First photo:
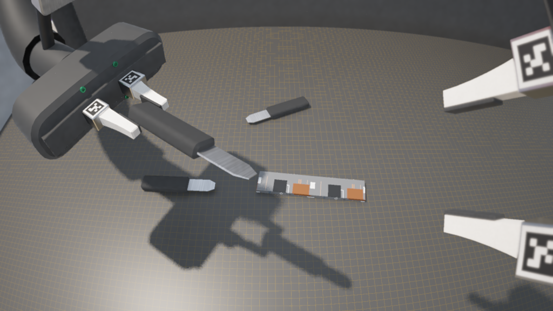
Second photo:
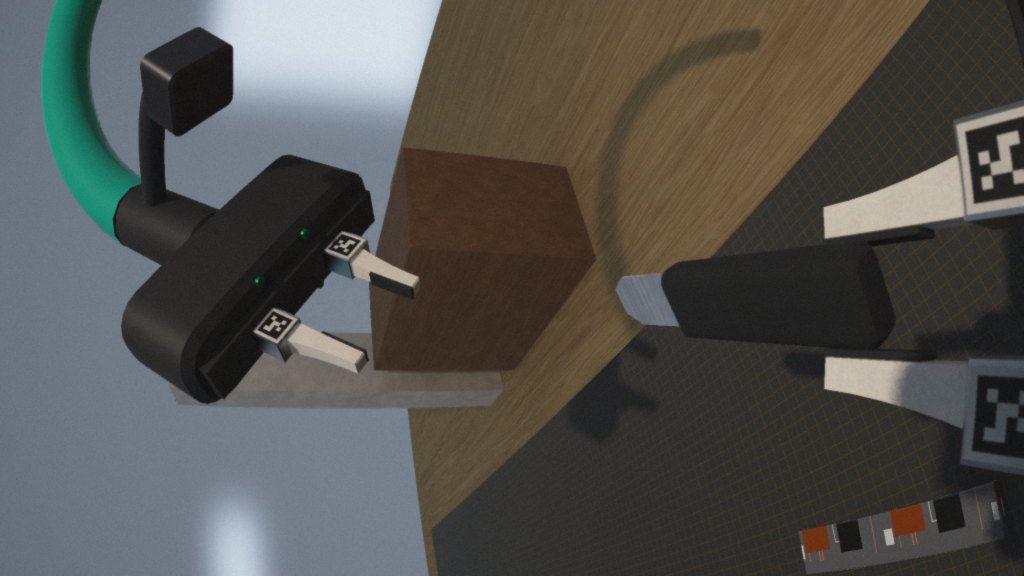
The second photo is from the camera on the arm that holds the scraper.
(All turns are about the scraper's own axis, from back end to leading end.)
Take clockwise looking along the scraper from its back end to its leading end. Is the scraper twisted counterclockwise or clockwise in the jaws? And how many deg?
Counterclockwise, 31°
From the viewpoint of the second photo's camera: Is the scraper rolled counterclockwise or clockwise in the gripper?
Counterclockwise
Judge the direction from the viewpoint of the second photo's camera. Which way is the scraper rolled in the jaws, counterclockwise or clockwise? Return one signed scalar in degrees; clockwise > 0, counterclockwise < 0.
-31
